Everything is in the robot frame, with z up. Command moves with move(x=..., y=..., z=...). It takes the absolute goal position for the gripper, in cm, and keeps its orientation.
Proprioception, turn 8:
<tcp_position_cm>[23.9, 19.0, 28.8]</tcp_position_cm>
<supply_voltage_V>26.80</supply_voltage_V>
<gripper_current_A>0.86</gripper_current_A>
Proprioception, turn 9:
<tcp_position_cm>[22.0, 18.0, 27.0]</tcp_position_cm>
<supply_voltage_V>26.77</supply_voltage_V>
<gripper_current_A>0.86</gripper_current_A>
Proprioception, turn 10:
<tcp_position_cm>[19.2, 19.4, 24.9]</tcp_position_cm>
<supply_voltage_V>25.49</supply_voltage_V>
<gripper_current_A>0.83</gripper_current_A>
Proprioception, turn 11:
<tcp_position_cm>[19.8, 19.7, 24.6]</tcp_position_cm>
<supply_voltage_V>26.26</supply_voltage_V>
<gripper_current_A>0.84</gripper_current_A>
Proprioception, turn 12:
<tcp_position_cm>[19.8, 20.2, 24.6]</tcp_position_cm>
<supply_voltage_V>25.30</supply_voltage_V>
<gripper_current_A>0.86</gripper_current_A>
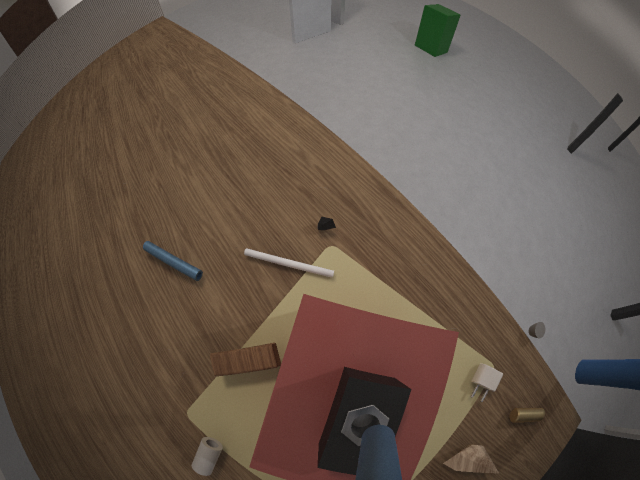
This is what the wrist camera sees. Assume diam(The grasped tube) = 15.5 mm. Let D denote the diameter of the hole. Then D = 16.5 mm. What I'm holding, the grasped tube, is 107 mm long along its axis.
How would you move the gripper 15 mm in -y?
move(x=19.8, y=18.7, z=24.6)
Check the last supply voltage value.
25.30 V
